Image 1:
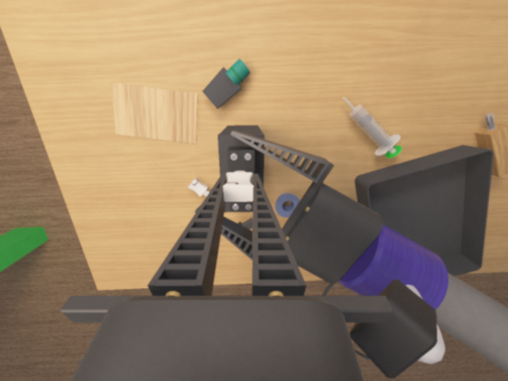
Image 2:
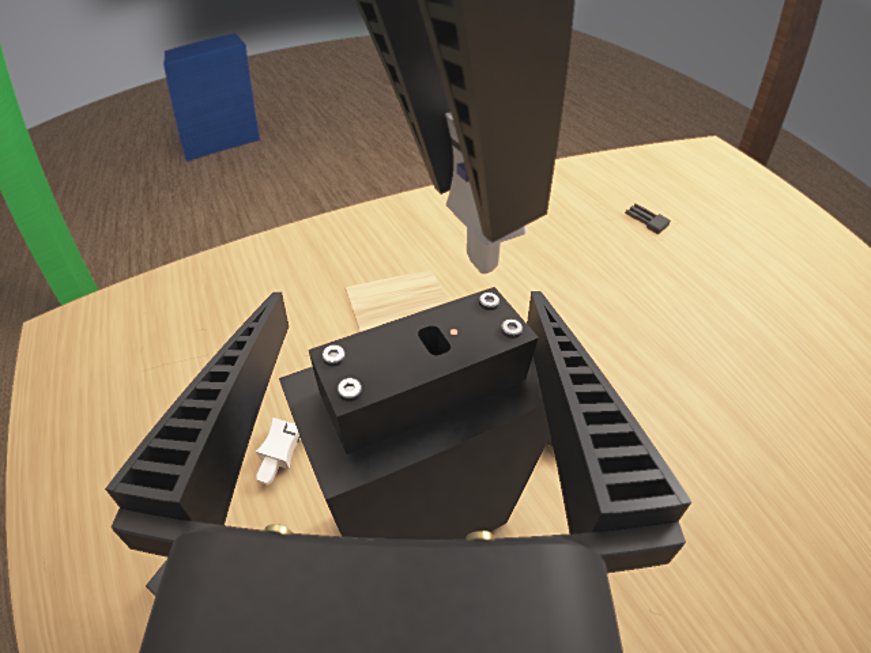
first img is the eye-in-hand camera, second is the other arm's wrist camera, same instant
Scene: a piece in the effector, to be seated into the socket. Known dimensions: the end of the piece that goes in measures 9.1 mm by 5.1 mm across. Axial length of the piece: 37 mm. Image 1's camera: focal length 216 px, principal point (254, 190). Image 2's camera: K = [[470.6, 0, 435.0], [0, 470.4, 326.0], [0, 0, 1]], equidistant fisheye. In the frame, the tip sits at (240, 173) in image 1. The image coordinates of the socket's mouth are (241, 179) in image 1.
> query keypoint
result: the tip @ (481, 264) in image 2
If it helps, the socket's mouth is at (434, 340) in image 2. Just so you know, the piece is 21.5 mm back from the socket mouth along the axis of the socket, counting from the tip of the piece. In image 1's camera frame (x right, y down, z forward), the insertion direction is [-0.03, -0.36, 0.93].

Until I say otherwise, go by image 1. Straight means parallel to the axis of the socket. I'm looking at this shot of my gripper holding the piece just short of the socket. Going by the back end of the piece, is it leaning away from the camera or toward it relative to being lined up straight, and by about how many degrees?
Away from the camera, 3°
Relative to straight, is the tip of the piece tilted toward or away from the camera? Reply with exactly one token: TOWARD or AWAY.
TOWARD
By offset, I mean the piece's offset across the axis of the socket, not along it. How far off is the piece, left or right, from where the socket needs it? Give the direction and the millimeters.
1 mm left
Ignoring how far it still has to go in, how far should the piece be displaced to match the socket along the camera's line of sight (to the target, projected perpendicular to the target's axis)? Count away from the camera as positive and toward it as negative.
+12 mm
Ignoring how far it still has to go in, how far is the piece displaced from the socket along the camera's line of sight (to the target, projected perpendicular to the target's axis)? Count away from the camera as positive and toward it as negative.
-12 mm
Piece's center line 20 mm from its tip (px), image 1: (239, 183)
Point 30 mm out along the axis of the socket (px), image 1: (240, 192)
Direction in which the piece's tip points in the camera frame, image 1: [-0.03, -0.41, 0.91]
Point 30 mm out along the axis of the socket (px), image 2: (438, 250)
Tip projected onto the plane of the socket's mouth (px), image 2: (473, 325)
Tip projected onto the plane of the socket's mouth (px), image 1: (240, 166)
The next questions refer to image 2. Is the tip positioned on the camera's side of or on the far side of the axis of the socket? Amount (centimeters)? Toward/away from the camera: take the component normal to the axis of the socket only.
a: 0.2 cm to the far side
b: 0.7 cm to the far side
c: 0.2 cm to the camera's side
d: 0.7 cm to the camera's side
b
